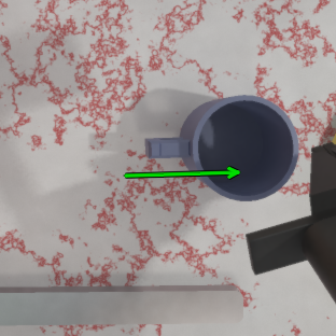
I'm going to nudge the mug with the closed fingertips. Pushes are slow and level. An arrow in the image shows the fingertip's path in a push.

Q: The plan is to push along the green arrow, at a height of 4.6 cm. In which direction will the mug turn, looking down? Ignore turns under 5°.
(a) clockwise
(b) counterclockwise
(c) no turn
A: b
